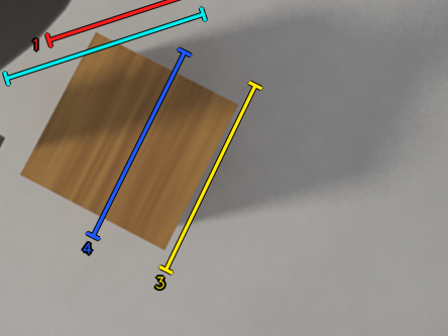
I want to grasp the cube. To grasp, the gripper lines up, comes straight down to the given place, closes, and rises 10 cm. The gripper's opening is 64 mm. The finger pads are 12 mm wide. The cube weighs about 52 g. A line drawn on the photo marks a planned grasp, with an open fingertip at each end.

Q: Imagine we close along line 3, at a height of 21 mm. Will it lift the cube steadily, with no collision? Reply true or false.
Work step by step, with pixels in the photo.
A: Open fingertips: [165, 269] and [255, 85]
Way in: clear.
The fingers overlap it by 23 mm from their tips.
Width at the pads: 43 mm
Once gripped, the pads press on it head-on.
Weight: about 52 g
Center of mass: [135, 141], 22 mm horizontally from the middle of where it's gripped
The pads can hold that.
Answer: true
